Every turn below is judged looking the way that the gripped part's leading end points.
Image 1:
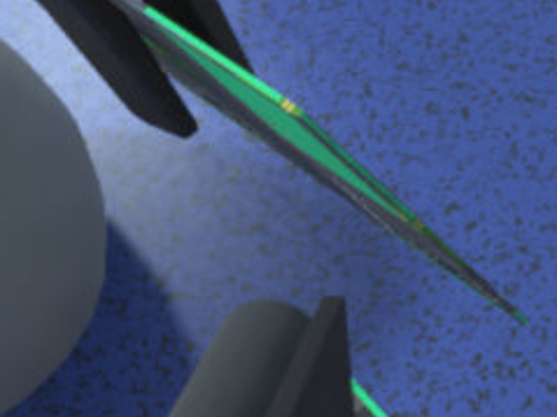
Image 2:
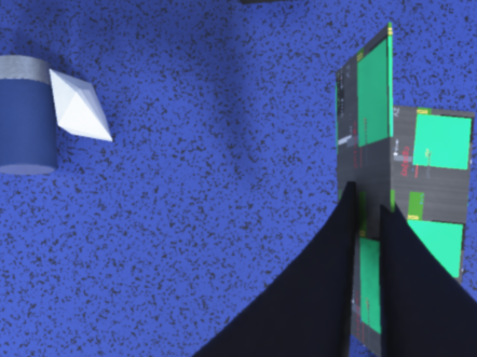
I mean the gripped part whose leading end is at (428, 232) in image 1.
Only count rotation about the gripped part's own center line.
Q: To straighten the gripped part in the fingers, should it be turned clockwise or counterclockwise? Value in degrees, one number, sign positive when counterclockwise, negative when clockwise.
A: 17
